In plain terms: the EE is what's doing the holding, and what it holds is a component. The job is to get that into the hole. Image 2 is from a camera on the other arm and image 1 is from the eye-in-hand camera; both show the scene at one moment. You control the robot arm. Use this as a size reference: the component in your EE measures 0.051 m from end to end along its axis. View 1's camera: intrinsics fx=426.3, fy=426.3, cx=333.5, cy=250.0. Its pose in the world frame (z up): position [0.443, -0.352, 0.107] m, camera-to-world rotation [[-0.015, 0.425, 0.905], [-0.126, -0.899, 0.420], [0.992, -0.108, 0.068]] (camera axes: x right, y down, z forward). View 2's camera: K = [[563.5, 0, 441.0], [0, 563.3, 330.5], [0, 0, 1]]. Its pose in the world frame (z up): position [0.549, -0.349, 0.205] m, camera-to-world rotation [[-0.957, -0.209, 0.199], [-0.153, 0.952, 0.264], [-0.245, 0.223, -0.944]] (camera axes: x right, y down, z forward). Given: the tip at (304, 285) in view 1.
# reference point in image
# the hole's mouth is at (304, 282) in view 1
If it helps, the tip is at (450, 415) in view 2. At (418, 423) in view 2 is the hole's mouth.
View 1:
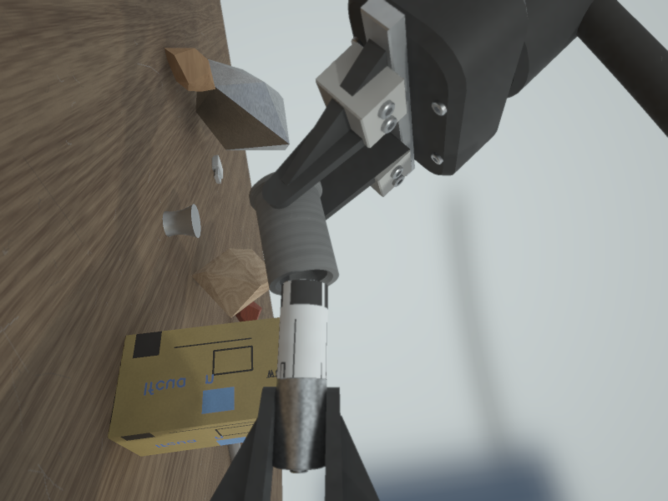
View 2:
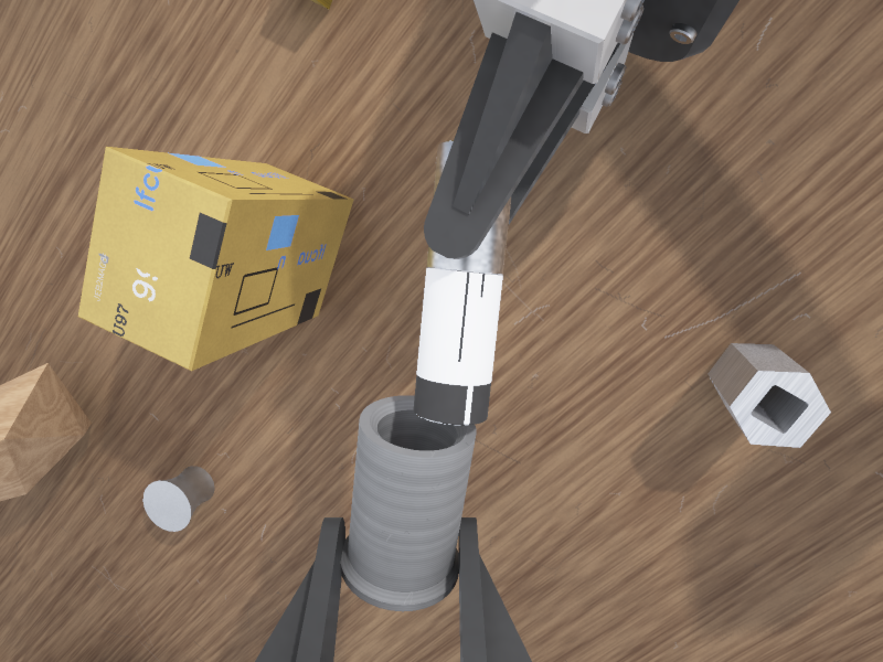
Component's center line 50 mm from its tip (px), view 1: (299, 466)
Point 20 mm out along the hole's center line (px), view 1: (317, 342)
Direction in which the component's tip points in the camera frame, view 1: [0.01, -0.94, 0.34]
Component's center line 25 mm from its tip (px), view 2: (463, 285)
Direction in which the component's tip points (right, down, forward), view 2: [-0.10, 0.99, 0.12]
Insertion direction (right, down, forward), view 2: [-0.13, 0.93, 0.35]
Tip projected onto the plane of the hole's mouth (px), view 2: (447, 430)
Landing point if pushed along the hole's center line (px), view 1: (302, 275)

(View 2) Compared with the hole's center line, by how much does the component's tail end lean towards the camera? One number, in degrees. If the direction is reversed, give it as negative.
-14

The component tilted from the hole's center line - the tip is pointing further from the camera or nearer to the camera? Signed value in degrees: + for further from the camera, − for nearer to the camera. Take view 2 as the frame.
-14

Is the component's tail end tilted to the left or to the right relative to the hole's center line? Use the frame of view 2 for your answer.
Left

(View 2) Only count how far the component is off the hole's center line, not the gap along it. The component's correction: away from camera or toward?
Away from the camera.

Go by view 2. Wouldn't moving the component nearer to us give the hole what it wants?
No

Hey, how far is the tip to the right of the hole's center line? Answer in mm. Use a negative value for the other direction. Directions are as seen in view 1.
-0.1

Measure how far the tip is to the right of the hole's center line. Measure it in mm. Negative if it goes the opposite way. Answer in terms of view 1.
-0.1
